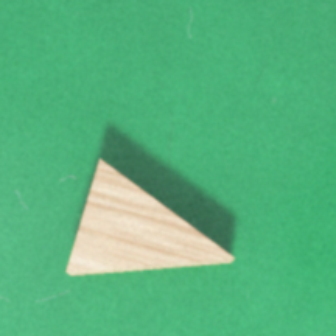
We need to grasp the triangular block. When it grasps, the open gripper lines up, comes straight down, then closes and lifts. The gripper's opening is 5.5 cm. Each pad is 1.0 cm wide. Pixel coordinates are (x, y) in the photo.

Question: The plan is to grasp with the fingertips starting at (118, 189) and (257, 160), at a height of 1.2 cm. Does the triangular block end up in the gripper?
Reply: No
